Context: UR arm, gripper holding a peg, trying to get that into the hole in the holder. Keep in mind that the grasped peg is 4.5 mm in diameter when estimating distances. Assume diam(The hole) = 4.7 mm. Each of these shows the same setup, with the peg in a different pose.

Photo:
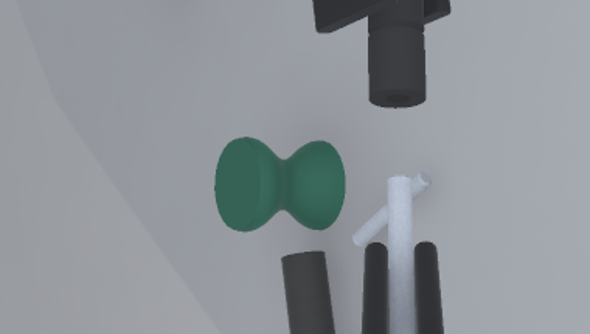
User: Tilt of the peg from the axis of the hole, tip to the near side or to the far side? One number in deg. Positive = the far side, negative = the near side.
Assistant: 0
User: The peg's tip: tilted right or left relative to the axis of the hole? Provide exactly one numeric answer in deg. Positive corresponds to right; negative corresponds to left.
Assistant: 0
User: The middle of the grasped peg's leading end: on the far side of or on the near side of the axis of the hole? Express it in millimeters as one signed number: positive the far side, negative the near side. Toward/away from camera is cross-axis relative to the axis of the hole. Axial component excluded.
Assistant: 0.0
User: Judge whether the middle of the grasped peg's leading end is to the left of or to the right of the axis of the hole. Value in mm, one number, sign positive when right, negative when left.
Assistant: 0.0

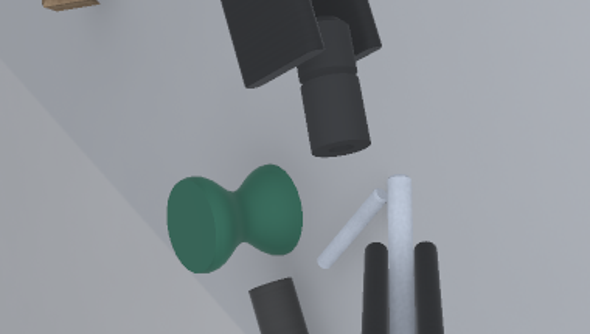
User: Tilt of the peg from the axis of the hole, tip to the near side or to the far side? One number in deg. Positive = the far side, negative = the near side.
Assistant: 3
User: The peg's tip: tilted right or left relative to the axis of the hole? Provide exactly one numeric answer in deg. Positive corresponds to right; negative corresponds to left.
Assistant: 10
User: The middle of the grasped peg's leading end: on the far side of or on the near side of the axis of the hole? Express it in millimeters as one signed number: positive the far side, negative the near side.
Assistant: 4.4
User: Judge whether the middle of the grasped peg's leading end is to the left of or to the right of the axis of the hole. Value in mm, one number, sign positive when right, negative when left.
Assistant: 9.3

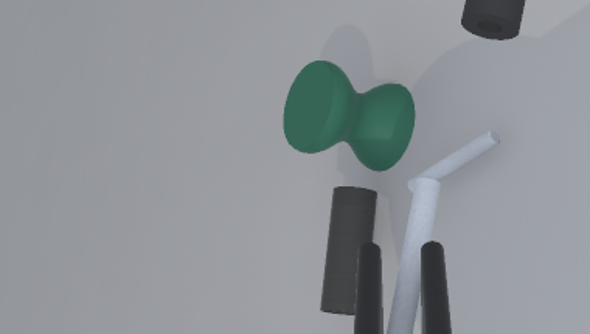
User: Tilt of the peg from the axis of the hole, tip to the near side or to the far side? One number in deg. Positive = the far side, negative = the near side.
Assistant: 1
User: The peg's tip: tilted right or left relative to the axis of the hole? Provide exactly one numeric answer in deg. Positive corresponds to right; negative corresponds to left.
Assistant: -2
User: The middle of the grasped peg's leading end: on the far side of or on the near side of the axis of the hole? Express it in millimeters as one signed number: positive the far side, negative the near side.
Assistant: 7.7
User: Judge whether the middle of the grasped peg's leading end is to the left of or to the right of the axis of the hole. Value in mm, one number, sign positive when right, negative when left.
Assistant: -5.1
